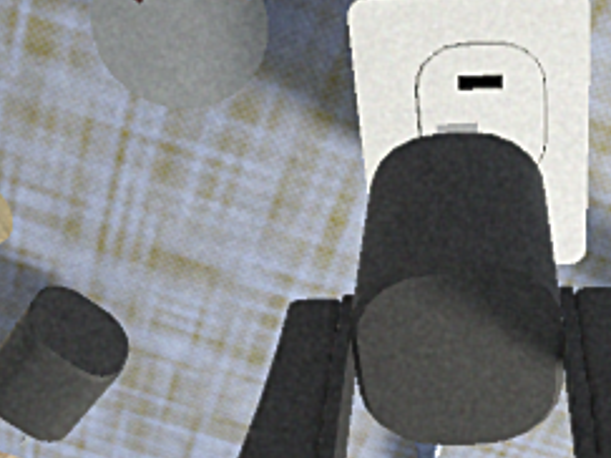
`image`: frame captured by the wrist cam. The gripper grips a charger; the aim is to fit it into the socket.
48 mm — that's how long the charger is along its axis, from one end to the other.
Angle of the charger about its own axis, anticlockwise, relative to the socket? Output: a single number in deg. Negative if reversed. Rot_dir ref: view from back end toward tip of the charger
0

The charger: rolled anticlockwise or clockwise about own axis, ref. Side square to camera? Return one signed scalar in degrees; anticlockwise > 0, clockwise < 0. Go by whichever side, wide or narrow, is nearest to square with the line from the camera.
3

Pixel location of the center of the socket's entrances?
[481, 115]

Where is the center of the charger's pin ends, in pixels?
[459, 162]

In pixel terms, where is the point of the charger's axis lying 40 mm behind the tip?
[458, 325]

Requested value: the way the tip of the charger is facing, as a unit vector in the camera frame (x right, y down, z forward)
[-0.01, -0.61, 0.79]

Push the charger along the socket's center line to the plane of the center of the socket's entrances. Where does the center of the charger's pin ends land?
[459, 114]

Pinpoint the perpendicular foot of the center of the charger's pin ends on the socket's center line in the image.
[483, 164]

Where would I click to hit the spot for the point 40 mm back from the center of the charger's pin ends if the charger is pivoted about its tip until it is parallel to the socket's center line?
[458, 323]

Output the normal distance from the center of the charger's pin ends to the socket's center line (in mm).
3.8 mm
